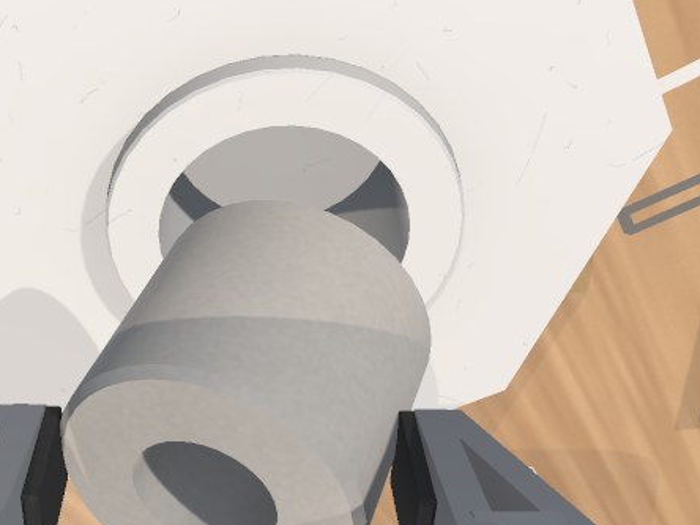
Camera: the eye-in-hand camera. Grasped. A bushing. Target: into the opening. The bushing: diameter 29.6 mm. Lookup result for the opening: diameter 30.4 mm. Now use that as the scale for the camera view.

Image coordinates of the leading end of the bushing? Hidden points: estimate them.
[291, 323]
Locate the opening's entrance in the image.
[283, 238]
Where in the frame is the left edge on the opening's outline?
[159, 245]
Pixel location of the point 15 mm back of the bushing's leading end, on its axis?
[243, 419]
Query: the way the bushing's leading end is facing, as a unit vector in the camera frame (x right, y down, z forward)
[0.35, -0.70, 0.62]
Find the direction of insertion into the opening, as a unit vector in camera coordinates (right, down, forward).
[0.01, -0.76, 0.65]
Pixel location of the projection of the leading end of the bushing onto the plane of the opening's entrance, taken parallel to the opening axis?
[286, 207]
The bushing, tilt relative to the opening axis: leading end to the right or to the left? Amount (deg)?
20 degrees right
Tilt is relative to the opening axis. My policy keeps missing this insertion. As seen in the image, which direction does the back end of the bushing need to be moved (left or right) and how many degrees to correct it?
Right, 20 degrees
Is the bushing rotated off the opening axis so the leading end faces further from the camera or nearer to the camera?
Further
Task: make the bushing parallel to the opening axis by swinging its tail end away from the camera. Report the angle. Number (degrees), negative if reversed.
3
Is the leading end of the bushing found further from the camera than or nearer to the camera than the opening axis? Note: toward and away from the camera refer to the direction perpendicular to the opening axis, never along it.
Nearer
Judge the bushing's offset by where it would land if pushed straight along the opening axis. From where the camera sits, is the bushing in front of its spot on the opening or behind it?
in front
